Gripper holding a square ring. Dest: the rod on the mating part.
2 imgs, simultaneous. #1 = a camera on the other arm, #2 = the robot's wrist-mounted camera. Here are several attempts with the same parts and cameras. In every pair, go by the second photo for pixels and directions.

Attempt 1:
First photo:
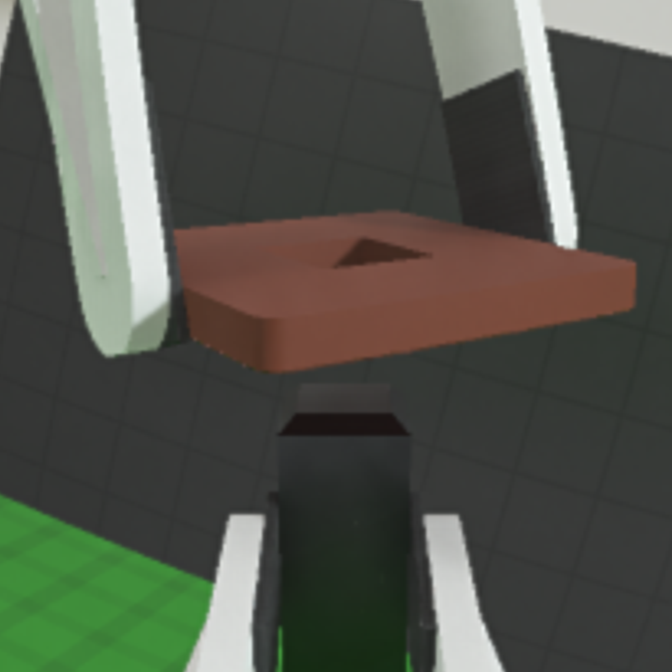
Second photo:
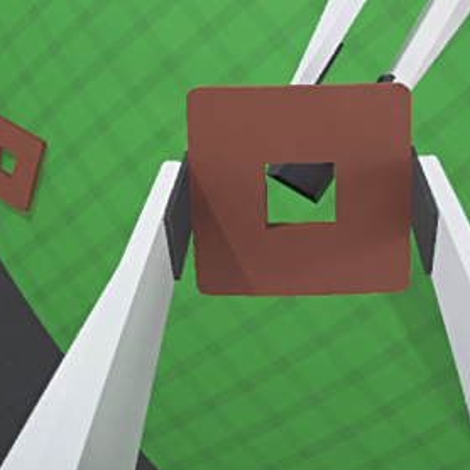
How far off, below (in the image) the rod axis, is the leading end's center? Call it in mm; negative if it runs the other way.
3
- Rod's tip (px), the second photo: (307, 167)
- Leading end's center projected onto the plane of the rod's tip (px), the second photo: (300, 178)
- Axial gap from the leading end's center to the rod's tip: 11 mm

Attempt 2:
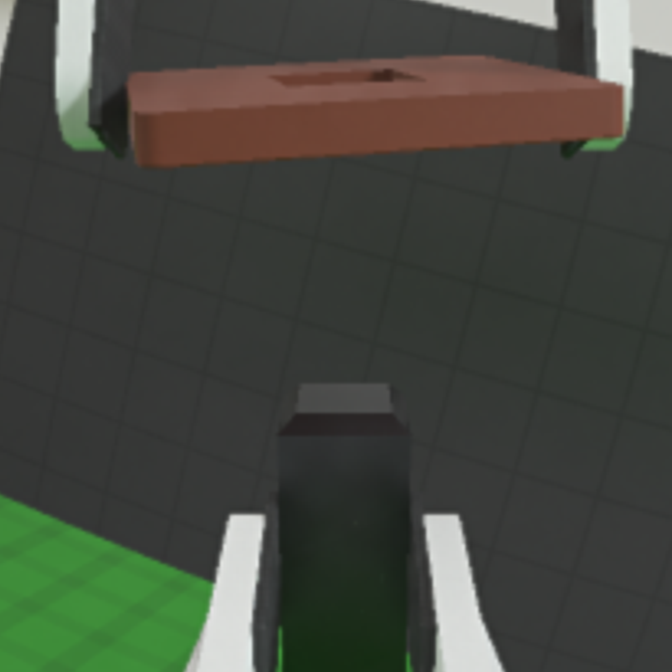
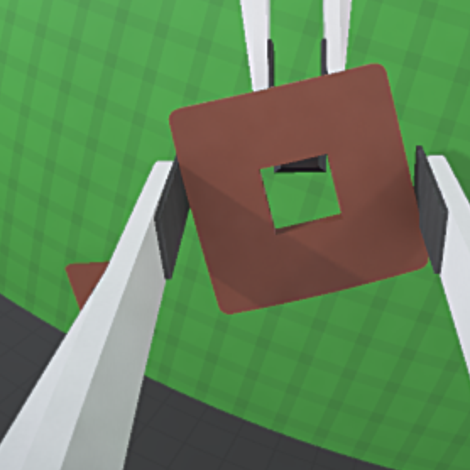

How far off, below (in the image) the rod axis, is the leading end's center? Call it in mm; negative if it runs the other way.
3
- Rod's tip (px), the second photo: (299, 148)
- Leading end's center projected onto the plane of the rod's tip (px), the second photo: (299, 160)
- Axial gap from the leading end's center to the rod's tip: 31 mm
